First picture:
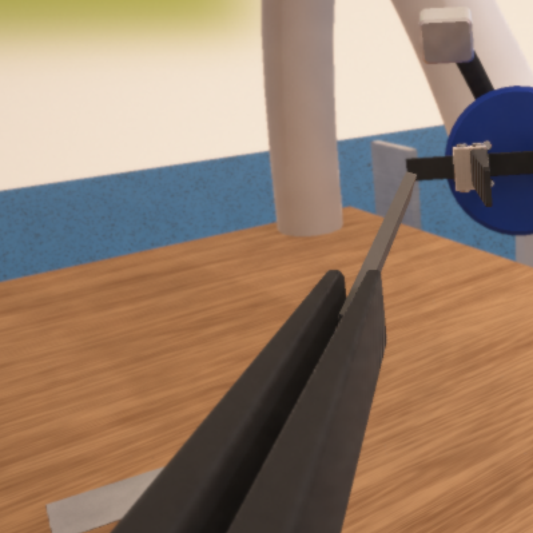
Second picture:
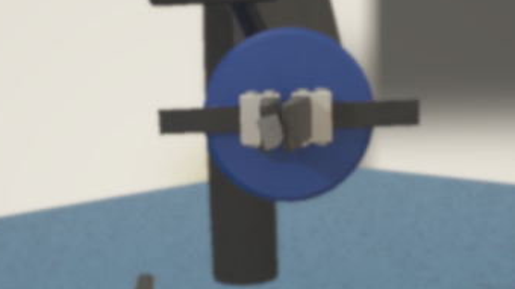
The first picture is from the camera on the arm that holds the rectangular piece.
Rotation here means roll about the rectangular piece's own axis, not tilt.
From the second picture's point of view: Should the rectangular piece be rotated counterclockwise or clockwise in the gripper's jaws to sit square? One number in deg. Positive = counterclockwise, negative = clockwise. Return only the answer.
-17
